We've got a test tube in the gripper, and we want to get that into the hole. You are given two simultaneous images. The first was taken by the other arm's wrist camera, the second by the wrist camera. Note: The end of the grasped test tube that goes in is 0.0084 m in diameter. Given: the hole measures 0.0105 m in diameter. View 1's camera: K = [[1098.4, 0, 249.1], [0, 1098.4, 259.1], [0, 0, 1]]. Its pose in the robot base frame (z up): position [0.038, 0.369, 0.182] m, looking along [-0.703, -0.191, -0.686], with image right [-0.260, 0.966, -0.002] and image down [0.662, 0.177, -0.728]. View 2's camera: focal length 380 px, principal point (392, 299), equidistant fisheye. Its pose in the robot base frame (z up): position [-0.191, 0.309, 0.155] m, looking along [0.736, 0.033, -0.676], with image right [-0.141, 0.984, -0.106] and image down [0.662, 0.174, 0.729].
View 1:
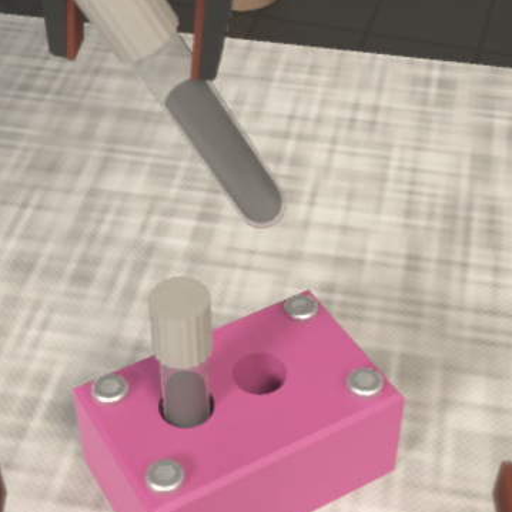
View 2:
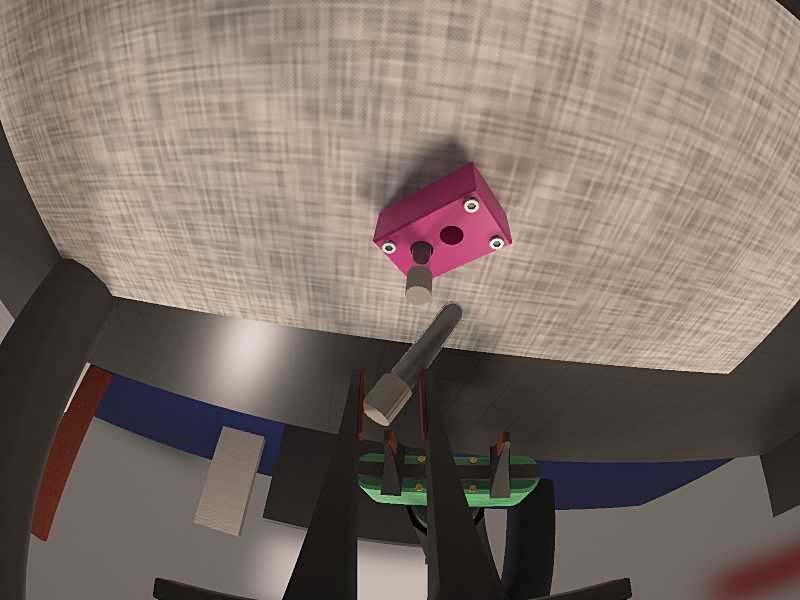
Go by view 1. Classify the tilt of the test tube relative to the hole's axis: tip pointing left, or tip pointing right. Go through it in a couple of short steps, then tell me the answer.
Tip at (273, 220)
30 mm back along its center line: (178, 82)
If it were straight, that would be at (275, 64)
The difference has a component of 98.5 px left
At about 6.82 px/mm, that's 98.5 / 6.82 = 14.4 mm
Its rear end leans asin(14.4 / 30) = 29° that way, so its tip points right
Final answer: Right
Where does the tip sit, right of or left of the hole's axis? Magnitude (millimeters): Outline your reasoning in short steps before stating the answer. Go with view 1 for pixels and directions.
Tip at (273, 220), hole at (259, 373)
Gap along the axis ≈ 39.6 mm
Pushed straight in, it lands at (270, 378)
Its miss has a component of 11.3 px right
Scale that way ≈ 5.29 px/mm
Offset = 11.3 / 5.29 = 2.1 mm
Final answer: 2.1 mm right
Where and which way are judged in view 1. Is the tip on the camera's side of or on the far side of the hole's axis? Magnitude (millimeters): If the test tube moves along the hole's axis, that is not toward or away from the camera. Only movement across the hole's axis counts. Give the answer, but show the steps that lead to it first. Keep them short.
View 1: tip at (273, 220), hole at (259, 373)
View 2: tip at (458, 305), hole at (451, 235)
Let g be the gap along the axis, d the offset away from view 1's camera, and s the offset to the right in view 1
s ≈ 2.1 mm
In view 1 it looks 25.0 mm out along the axis: 0.65 g + 0.76 d - 0.01 s = 25.0
In view 2 it looks 24.9 mm out along the axis: 0.61 g - 0.8 d + 0.01 s = 24.9
Solving: g = 39.6 mm, d = -0.9 mm
Final answer: 0.9 mm to the camera's side
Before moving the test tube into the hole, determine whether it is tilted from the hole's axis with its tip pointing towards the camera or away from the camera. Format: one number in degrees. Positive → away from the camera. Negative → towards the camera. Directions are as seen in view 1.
-1
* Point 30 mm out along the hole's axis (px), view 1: (260, 258)
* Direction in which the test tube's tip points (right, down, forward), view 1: [0.48, 0.66, 0.58]
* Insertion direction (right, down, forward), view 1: [0.00, 0.73, 0.69]
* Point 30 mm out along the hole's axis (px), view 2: (452, 284)
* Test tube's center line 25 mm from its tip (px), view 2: (421, 354)
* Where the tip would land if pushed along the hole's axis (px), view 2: (456, 237)
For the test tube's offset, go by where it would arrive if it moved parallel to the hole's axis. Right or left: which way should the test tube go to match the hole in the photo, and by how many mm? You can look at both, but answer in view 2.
Left, 2.1 mm
